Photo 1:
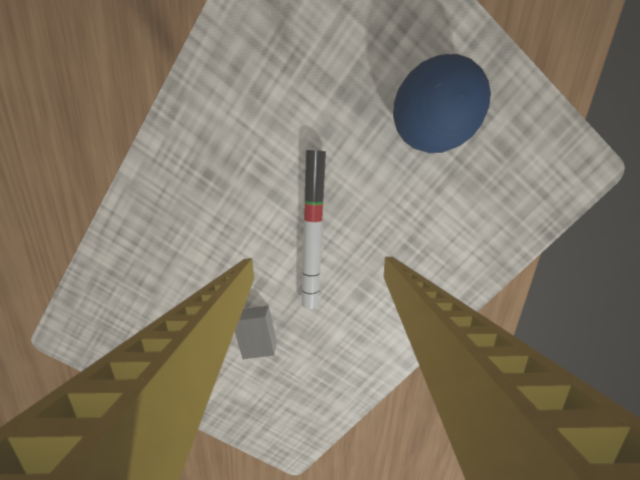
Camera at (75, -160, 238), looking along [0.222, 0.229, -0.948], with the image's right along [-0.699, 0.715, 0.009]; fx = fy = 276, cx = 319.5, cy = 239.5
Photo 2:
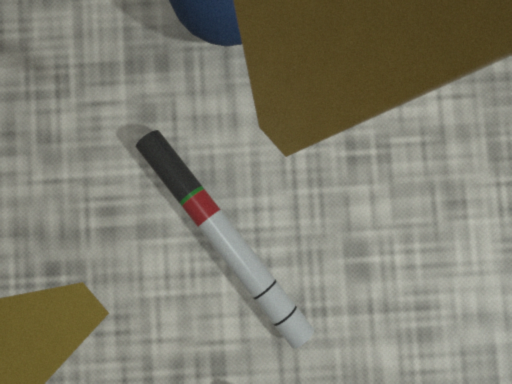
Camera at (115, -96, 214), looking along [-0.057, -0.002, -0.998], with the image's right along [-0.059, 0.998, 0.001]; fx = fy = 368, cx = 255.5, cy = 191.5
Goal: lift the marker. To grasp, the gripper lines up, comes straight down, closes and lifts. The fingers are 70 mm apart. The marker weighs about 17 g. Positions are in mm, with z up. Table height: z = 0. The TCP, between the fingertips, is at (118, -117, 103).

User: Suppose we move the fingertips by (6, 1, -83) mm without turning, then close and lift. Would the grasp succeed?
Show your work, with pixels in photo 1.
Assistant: Open fingertips: (272, 232) and (356, 231)
Their height above the table: 20 mm
Way in: clear.
Between the pads: nothing. They close 4 mm short of it.
Answer: No

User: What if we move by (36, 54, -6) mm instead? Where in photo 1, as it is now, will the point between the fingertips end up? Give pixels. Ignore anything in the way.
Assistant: (340, 355)

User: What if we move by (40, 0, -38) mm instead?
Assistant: (278, 283)

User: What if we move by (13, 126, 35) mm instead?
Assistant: (472, 462)

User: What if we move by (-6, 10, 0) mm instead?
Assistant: (339, 273)

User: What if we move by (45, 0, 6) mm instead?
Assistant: (262, 325)

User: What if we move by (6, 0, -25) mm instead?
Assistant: (311, 257)

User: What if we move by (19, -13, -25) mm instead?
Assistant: (283, 257)

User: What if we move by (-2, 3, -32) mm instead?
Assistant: (323, 248)
